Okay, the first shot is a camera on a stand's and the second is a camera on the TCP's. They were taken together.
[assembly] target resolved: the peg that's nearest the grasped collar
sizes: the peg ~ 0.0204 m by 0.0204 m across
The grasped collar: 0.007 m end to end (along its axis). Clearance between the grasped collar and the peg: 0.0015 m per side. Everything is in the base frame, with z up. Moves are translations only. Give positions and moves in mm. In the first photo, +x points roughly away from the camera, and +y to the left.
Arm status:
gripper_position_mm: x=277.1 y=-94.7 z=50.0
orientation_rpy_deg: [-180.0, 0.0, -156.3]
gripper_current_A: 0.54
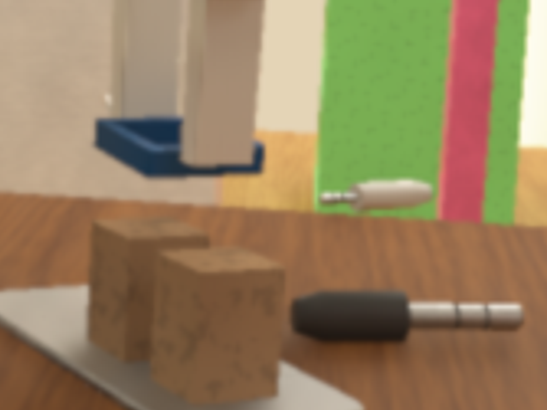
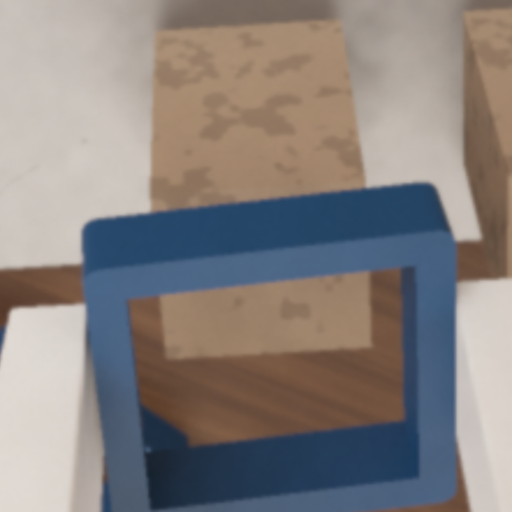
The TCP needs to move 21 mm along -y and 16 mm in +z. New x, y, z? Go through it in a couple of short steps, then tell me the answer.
Now at x=277.1 y=-94.7 z=50.0
Move by x=0.0 y=-21.0 z=16.0
x: 277.1 + 0.0 = 277.1
y: -94.7 - 21.0 = -115.7
z: 50.0 + 16.0 = 66.0
Final answer: x=277.1 y=-115.7 z=66.0
